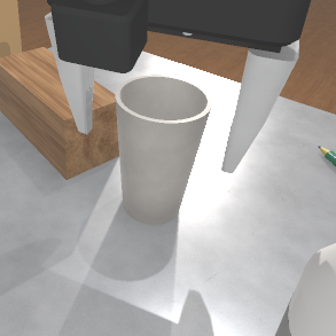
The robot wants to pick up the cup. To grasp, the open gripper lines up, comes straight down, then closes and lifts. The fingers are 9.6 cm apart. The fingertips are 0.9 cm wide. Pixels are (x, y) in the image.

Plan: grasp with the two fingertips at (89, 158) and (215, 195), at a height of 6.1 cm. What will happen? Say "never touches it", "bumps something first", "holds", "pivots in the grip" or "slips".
slips
